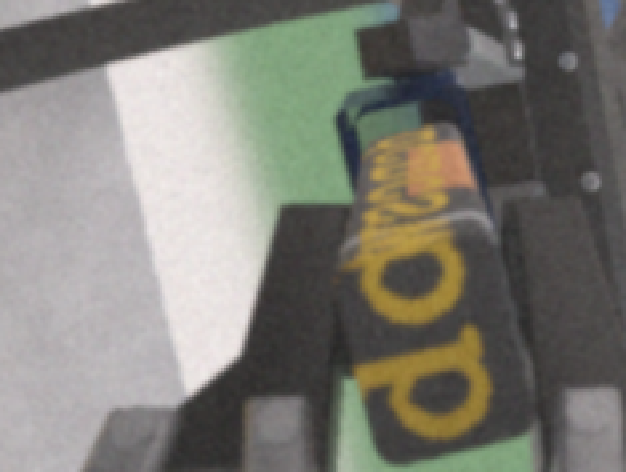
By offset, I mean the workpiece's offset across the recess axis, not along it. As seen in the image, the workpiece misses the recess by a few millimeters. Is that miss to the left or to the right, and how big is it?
To the right, 1 mm

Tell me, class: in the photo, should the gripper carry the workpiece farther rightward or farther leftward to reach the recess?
It should carry it farther leftward.

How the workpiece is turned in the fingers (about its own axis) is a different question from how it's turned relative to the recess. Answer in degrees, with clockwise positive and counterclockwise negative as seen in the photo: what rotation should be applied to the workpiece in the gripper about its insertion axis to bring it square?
+12°
